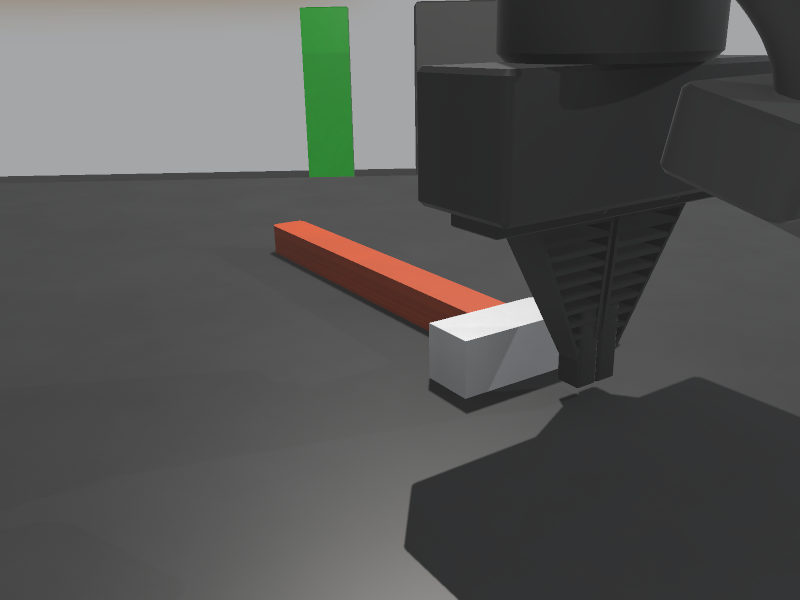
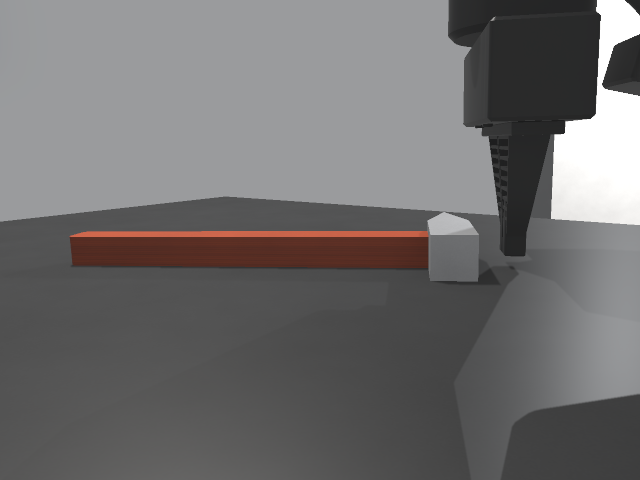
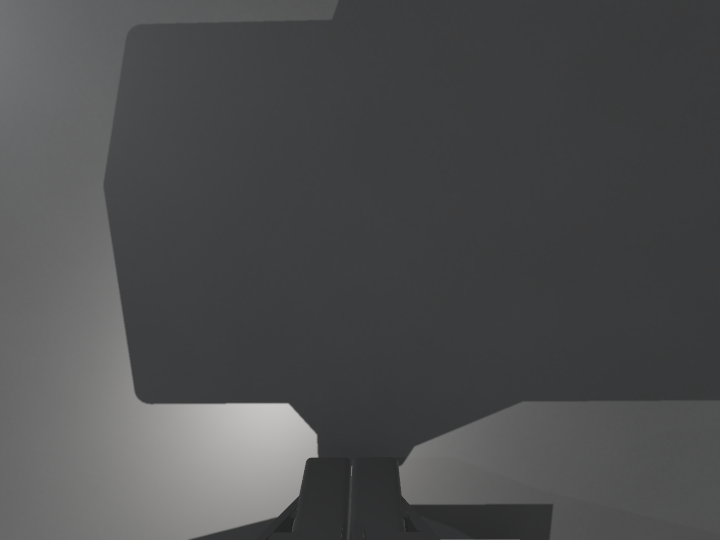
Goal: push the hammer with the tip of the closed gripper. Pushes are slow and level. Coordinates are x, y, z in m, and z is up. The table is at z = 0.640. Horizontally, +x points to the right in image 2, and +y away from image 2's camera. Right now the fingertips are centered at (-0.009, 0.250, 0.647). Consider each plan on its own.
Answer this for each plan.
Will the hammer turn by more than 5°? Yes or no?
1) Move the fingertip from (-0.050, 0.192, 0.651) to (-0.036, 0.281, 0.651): Yes
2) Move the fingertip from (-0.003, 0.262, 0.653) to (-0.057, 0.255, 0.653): No
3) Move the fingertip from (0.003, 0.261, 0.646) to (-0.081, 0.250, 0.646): No
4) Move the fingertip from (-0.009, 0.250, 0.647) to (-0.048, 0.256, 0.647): No
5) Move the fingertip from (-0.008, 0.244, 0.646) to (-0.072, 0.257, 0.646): No
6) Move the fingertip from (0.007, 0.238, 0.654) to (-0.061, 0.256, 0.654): No
